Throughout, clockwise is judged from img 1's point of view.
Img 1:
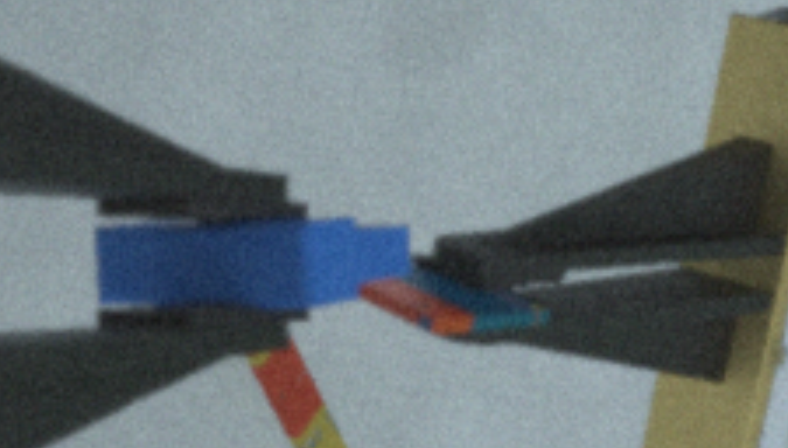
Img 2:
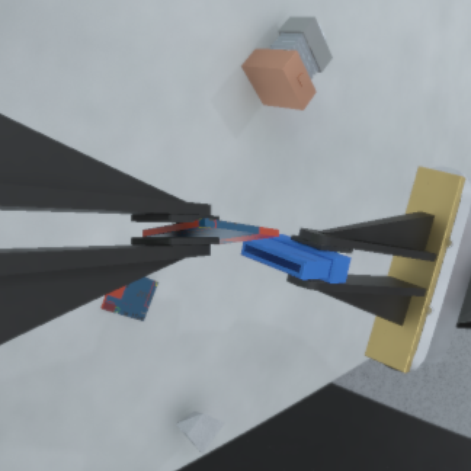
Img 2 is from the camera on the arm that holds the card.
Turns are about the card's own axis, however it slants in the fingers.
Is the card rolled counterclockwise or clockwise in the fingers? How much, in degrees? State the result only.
Clockwise, 7.0°

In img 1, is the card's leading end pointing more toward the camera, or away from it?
Toward

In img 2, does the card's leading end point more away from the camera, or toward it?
Away

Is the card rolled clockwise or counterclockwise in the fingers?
Clockwise
